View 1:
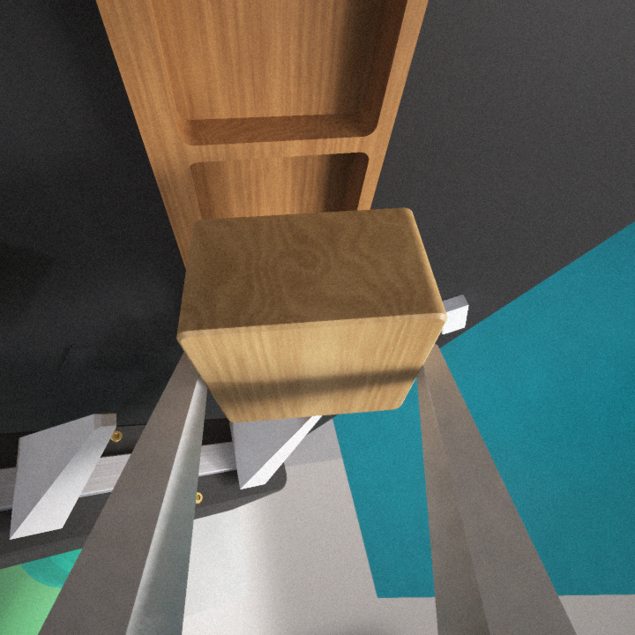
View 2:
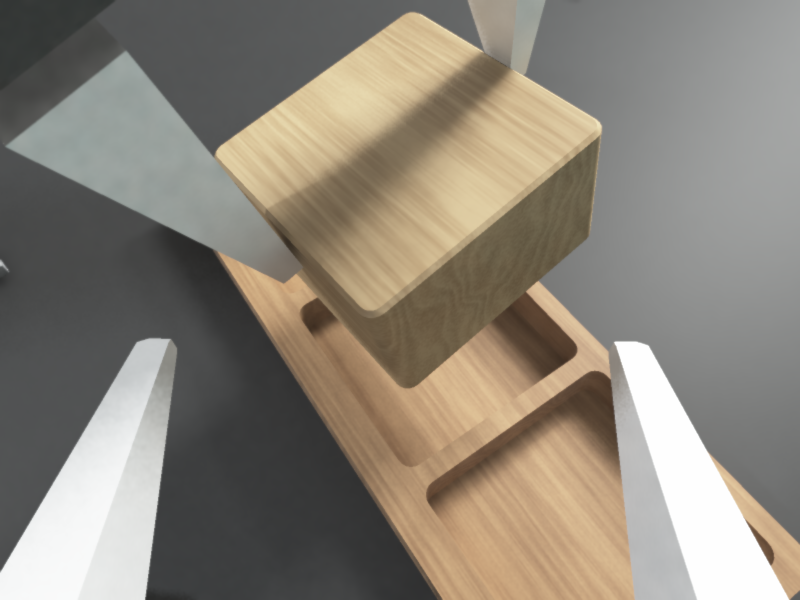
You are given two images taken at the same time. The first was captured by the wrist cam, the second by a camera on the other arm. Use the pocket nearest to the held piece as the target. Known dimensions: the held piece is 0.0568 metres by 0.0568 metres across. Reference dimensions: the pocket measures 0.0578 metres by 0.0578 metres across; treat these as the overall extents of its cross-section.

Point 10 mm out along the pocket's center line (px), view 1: (286, 245)
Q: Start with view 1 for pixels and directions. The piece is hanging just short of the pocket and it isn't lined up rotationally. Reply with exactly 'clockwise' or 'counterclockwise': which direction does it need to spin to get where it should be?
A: clockwise
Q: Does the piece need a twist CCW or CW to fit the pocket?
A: It needs a 5° twist CW.
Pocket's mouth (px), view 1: (281, 225)
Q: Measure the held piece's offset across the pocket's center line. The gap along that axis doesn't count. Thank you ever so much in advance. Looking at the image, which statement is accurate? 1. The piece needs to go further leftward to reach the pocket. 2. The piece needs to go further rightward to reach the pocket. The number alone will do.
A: 1
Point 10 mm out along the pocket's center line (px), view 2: (433, 311)
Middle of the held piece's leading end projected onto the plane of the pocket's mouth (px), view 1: (287, 210)
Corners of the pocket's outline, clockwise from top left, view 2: (294, 310), (455, 218), (583, 351), (407, 472)
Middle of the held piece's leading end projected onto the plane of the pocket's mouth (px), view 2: (425, 308)
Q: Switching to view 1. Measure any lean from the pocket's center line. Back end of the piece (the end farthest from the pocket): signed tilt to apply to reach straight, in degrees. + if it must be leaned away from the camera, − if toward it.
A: 4°
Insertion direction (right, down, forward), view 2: [0.05, 0.53, 0.84]
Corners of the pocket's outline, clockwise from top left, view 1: (185, 163), (371, 151), (343, 265), (213, 281)
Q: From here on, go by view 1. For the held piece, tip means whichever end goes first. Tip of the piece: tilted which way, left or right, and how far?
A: 8° to the right
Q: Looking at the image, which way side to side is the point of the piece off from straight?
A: Right
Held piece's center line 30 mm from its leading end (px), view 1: (314, 368)
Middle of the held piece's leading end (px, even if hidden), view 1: (306, 282)
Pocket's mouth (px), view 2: (434, 330)
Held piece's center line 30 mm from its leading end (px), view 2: (397, 153)
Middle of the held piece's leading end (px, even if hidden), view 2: (422, 238)
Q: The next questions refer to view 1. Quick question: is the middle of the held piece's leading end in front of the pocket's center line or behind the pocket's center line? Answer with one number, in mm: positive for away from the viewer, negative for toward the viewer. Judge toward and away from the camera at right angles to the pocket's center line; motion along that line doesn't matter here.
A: -7
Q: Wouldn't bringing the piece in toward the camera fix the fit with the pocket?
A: No
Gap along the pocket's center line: 32 mm
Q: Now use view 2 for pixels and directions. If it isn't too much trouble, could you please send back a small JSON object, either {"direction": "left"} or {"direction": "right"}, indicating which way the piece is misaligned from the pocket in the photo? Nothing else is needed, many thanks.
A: {"direction": "left"}
